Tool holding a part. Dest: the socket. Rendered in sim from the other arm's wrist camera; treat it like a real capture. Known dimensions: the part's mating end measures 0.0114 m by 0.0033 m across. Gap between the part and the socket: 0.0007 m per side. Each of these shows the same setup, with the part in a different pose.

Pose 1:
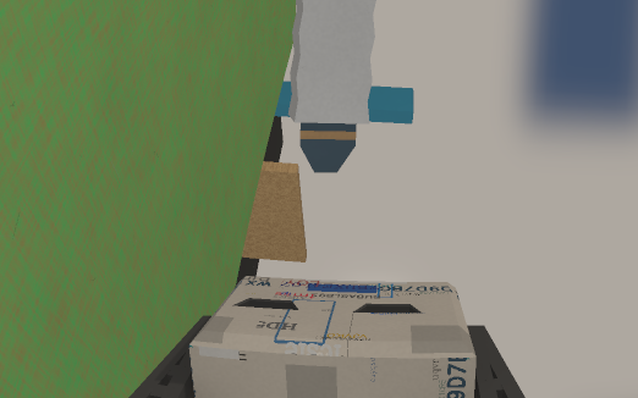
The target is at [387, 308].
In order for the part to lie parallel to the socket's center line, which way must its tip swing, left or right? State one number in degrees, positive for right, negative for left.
2

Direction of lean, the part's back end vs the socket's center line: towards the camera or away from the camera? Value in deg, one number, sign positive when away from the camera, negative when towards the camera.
-5

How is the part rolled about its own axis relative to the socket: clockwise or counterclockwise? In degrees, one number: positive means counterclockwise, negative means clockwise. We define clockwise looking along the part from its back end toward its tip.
17
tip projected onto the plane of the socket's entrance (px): [326, 307]

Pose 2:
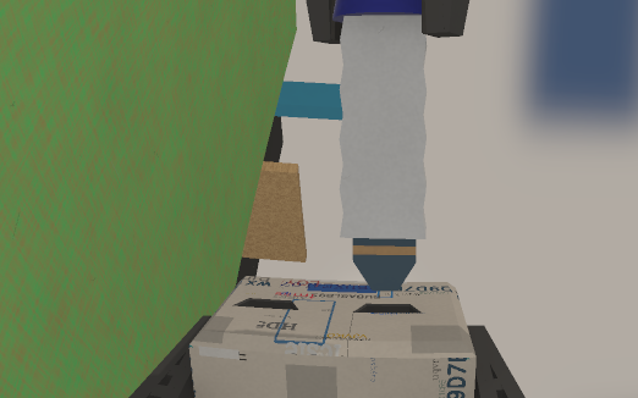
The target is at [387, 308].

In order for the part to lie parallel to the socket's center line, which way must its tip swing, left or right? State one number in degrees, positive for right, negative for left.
-1

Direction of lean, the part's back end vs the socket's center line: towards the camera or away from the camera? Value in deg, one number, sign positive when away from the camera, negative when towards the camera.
2

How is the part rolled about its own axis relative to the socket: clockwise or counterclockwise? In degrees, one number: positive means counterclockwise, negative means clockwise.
-3
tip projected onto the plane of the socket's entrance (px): [384, 337]

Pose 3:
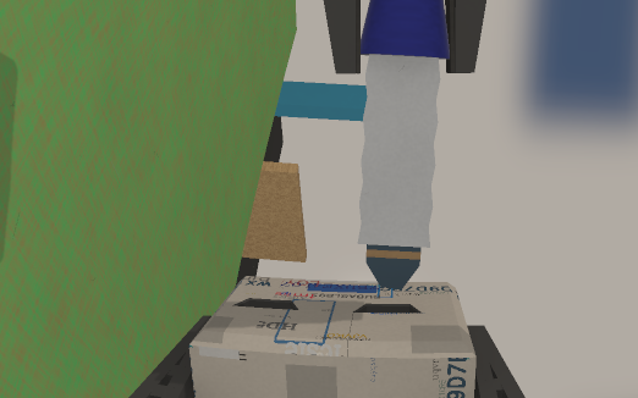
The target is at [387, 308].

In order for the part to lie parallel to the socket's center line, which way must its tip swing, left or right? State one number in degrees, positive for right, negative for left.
2

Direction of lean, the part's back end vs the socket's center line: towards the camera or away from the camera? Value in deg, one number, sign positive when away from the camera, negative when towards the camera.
-1

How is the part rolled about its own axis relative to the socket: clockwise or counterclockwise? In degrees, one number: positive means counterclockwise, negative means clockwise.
-1
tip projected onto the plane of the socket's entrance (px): [391, 304]

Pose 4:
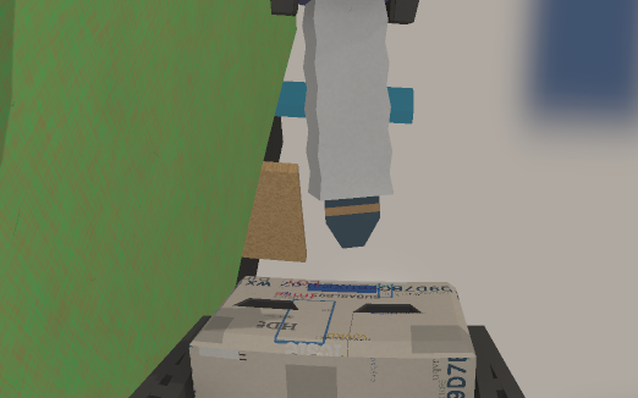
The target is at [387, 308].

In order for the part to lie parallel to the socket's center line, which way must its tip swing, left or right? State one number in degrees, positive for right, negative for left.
-3

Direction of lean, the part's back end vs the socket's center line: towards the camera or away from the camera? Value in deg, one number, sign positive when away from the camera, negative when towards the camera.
1

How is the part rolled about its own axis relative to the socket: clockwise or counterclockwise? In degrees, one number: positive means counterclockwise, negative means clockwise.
21
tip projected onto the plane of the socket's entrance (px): [352, 313]

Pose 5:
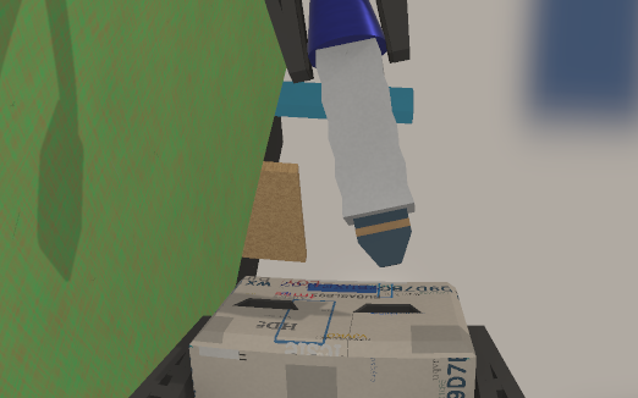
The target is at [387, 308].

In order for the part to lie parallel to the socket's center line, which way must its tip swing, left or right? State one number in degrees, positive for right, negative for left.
-12

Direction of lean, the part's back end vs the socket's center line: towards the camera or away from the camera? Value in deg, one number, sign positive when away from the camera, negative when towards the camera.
23

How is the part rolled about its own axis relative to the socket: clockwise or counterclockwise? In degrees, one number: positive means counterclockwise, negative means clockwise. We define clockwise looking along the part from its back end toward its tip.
0
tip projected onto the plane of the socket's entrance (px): [390, 311]

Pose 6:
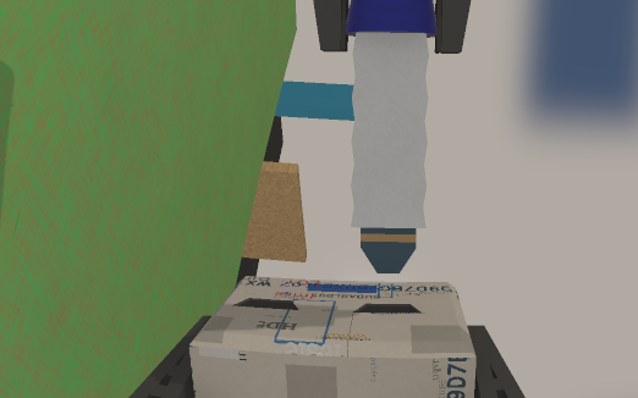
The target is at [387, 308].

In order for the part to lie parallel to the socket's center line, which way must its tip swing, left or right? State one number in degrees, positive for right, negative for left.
0

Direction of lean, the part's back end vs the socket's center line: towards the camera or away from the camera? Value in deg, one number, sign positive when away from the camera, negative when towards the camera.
0

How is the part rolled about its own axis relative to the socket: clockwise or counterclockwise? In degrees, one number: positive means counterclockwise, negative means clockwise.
0
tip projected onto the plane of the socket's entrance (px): [387, 308]

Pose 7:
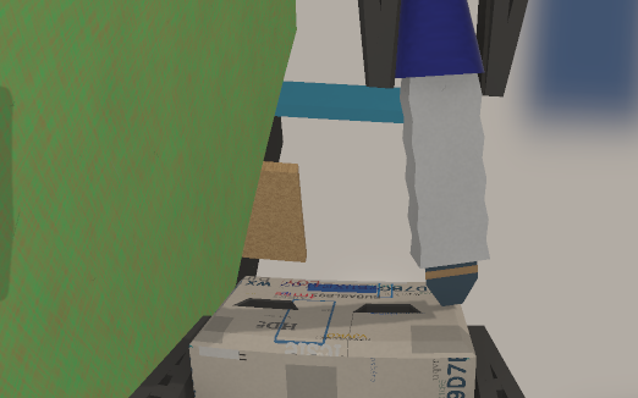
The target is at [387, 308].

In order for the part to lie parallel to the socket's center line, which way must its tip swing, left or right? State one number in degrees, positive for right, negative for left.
-5

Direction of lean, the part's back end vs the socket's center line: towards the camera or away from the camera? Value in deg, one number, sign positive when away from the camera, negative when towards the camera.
-1

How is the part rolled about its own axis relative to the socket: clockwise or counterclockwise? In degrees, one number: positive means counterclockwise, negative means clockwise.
9
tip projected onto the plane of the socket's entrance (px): [451, 305]

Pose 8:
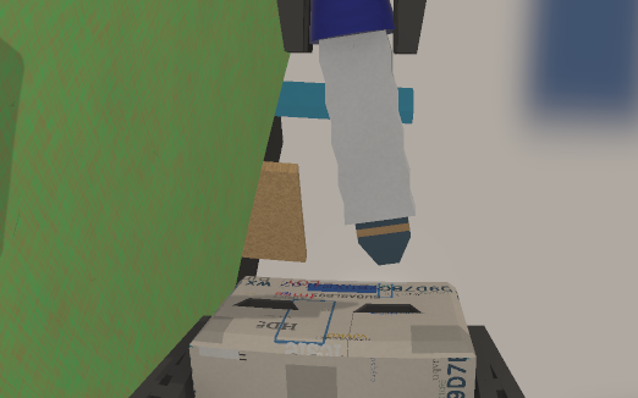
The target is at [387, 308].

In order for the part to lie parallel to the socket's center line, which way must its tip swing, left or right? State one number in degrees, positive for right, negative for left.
-9

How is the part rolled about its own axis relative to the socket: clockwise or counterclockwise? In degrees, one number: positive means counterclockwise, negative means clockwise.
-1
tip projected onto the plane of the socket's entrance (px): [388, 300]
